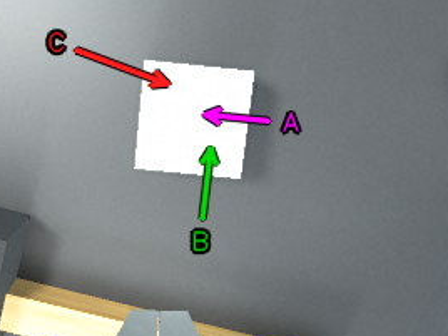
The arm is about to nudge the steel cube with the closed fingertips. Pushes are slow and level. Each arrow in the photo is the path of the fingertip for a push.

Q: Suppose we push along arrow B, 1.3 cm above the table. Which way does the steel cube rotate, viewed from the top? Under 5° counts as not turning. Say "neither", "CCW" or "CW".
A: CCW
